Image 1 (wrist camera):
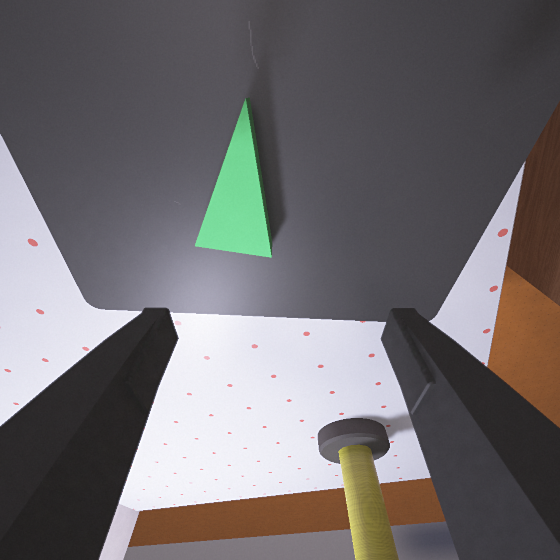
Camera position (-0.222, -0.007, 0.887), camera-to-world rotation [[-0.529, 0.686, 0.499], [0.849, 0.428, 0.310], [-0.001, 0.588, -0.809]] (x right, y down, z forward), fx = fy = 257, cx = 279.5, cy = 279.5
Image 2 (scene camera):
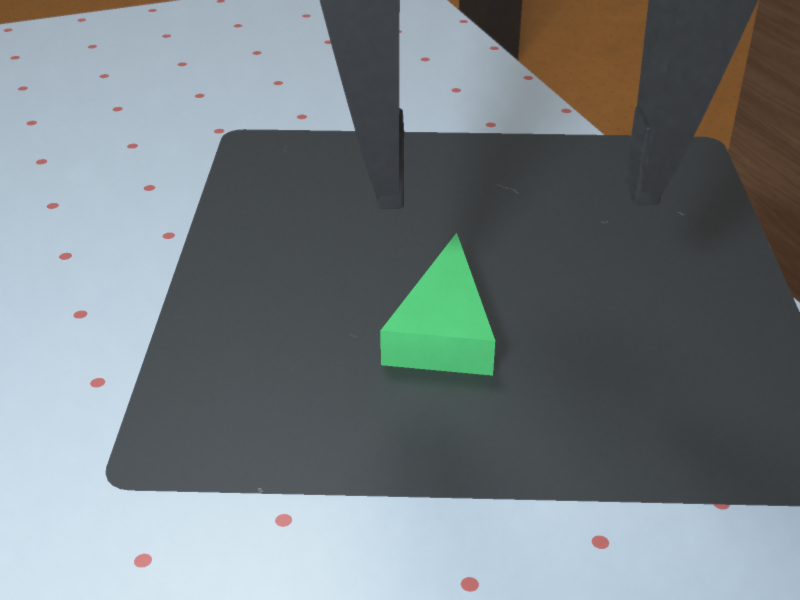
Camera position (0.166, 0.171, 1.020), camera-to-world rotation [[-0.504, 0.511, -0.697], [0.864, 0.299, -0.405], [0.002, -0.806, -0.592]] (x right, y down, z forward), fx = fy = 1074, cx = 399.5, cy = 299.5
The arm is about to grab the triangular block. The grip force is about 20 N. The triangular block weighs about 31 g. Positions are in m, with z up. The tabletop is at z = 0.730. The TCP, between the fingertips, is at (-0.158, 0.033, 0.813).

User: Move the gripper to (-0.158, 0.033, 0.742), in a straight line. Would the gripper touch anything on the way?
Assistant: Yes.

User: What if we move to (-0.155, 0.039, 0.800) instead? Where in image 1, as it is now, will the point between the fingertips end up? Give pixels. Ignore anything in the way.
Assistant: (287, 312)
